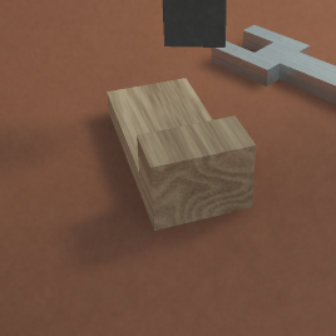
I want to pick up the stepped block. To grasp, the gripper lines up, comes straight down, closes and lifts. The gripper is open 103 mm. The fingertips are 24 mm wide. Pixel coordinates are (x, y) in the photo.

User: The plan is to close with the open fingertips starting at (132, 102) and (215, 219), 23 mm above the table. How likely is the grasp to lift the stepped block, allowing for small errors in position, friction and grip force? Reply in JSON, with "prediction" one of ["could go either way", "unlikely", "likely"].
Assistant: {"prediction": "likely"}
